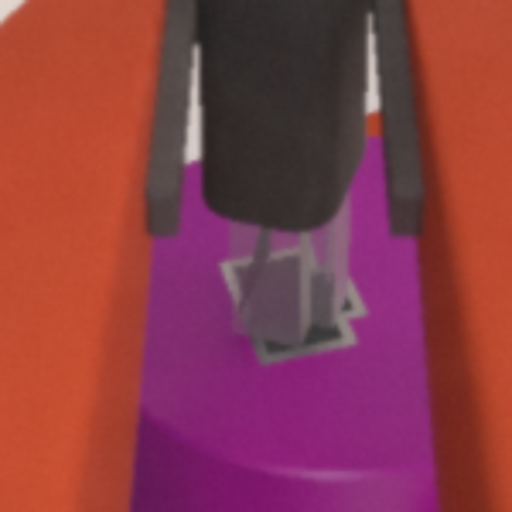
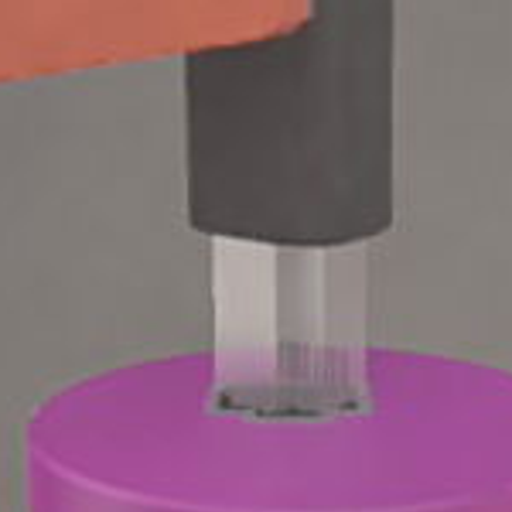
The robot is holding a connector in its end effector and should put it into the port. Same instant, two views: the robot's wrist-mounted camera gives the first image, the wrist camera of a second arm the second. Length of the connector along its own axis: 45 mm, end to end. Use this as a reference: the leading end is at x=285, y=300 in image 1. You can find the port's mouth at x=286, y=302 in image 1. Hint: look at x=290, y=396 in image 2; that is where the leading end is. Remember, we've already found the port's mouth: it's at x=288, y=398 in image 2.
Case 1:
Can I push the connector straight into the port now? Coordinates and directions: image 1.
No. Turn the connector 35° counterclockwise, as seen from its tail end. Then guide it straight in.
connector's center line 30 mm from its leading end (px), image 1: x=285, y=36
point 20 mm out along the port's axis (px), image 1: x=287, y=132
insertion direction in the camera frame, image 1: [0.00, 0.89, 0.46]
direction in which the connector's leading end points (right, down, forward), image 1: [0.00, 0.89, 0.46]
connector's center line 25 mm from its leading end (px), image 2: x=289, y=112
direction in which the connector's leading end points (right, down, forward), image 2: [0.00, 0.96, 0.29]
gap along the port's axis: 0.2 mm
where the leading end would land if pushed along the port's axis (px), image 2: x=290, y=397
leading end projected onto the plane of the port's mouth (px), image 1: x=285, y=301
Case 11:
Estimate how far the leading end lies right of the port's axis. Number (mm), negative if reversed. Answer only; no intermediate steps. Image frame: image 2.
0.1
